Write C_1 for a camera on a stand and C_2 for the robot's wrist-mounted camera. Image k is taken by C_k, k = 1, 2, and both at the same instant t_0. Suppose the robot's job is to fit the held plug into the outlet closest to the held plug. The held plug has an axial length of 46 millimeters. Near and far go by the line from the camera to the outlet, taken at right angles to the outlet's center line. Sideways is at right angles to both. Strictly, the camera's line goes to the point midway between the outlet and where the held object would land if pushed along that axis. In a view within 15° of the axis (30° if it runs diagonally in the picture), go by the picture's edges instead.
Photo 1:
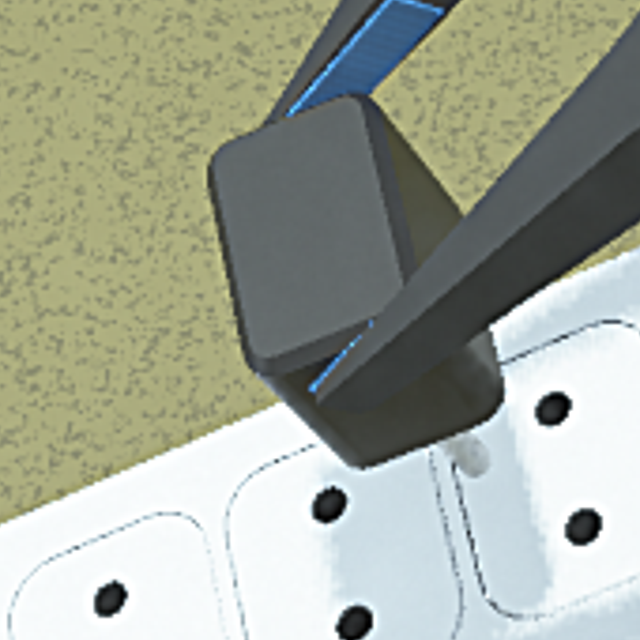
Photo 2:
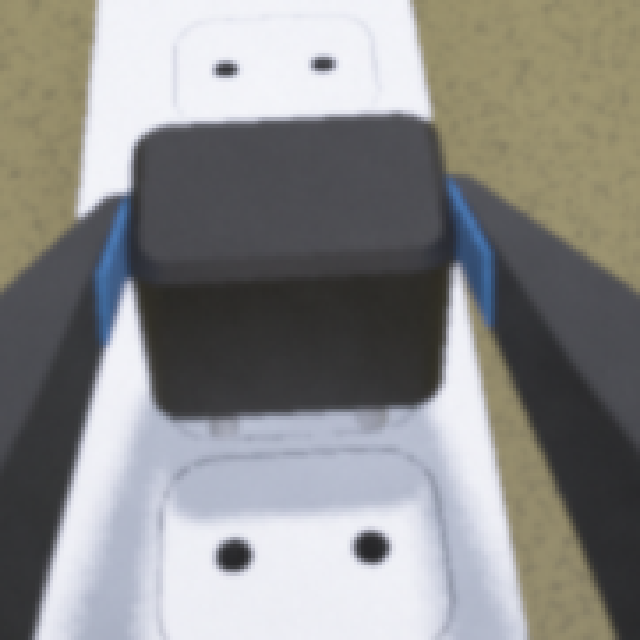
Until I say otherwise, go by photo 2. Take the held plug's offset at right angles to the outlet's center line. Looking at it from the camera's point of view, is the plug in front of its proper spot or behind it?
behind

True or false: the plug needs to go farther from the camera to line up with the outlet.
False

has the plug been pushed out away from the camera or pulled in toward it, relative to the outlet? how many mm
pushed out away from the camera, 3.9 mm

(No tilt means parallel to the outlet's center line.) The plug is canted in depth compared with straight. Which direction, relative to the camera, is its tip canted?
Away from the camera
